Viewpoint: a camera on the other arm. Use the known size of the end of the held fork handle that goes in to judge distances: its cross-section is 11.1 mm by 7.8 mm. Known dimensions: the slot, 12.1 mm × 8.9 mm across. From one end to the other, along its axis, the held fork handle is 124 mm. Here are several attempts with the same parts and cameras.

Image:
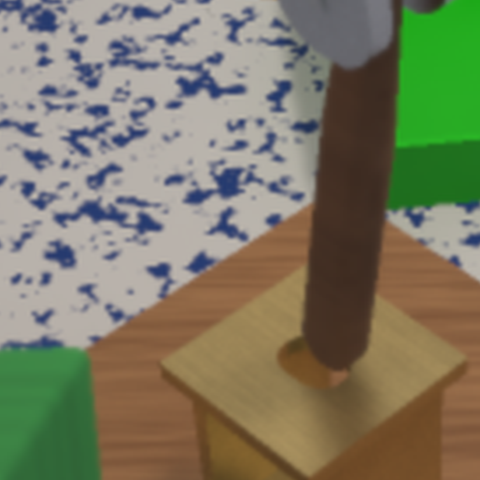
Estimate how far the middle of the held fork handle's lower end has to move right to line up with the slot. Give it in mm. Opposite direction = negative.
-2.9

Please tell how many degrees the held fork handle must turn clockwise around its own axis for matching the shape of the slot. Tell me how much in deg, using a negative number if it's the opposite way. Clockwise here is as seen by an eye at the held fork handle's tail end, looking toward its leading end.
0

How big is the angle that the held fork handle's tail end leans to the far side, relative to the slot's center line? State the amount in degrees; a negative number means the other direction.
2
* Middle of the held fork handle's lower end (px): (332, 356)

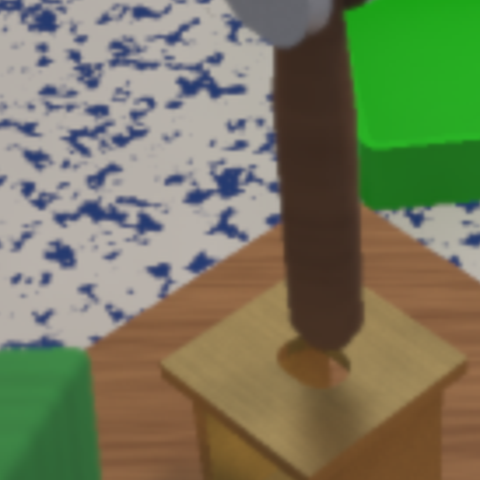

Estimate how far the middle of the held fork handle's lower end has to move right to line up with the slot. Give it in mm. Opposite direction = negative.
-2.3

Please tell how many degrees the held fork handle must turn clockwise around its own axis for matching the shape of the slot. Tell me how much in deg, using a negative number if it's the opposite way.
32

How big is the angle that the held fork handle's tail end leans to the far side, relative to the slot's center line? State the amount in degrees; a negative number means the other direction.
0
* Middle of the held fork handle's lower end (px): (327, 338)

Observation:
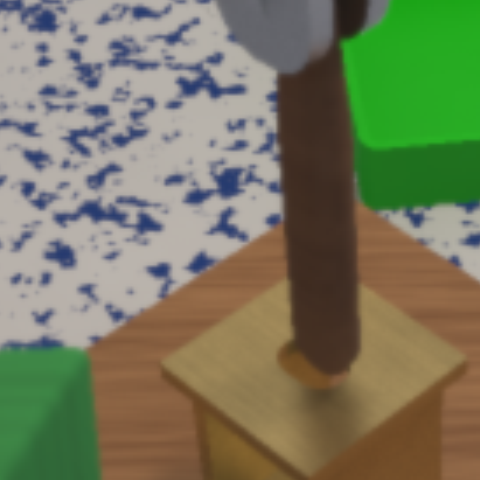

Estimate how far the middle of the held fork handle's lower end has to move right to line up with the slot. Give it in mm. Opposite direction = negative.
-2.1

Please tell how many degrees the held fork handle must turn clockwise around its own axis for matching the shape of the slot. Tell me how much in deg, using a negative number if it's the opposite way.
0

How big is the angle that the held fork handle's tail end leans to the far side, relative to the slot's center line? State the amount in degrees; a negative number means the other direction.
0
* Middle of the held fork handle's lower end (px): (327, 361)

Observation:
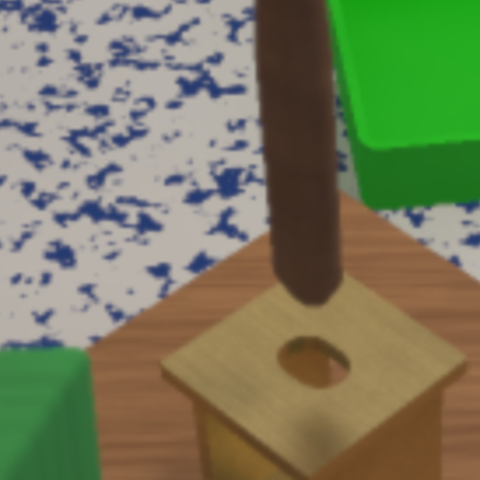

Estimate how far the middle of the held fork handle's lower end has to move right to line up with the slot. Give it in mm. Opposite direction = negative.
0.0

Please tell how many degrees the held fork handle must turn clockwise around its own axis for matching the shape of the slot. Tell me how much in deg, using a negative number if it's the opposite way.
0

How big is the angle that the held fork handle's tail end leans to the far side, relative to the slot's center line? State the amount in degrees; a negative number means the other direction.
0
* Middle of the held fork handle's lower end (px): (309, 292)

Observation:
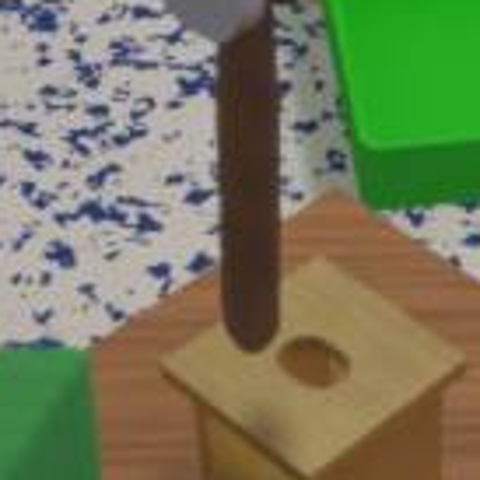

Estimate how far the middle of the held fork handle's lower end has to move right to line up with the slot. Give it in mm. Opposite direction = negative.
8.9

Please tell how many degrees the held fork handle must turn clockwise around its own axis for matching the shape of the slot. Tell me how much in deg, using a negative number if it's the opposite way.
-32

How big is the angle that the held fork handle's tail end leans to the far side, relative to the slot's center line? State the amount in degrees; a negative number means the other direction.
-2
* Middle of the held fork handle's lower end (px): (251, 336)

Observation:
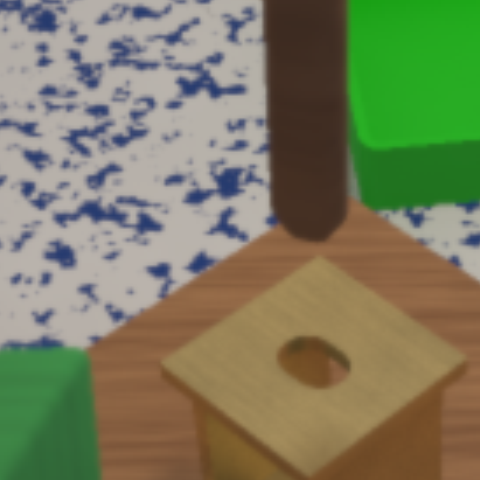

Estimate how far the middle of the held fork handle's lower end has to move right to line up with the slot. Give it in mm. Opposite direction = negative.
-0.7

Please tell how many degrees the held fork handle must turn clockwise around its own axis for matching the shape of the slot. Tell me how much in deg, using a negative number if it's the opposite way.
28

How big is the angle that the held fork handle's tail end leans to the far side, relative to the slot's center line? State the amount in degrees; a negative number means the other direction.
-2
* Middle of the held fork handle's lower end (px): (309, 229)
